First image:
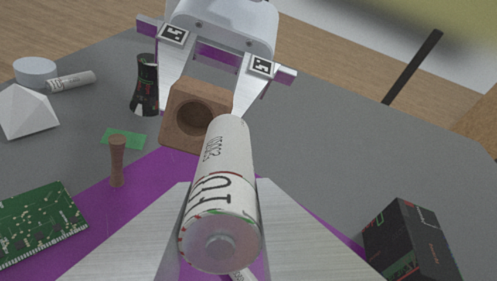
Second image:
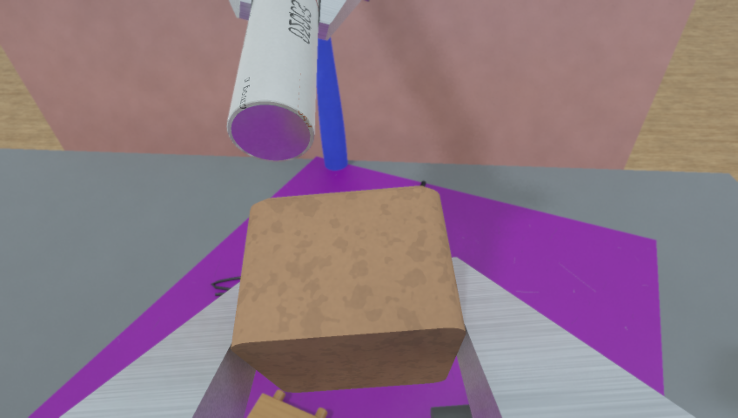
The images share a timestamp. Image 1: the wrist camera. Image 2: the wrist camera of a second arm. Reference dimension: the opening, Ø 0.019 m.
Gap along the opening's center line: 21.3 mm

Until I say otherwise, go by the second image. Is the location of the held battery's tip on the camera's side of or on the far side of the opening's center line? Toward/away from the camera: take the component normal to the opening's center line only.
Camera's side

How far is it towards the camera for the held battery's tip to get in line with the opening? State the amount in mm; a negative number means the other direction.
-3.5
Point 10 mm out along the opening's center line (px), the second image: (352, 190)
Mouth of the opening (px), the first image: (194, 120)
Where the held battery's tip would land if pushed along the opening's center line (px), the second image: (261, 217)
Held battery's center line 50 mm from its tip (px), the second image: (286, 9)
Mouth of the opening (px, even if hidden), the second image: (353, 230)
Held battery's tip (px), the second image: (271, 134)
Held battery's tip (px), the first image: (228, 133)
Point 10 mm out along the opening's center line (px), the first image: (191, 127)

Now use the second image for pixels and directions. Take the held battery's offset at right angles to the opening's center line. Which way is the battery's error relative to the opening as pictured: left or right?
Left

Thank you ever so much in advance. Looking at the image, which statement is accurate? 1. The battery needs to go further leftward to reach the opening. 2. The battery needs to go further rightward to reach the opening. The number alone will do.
2
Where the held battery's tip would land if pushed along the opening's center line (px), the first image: (229, 118)
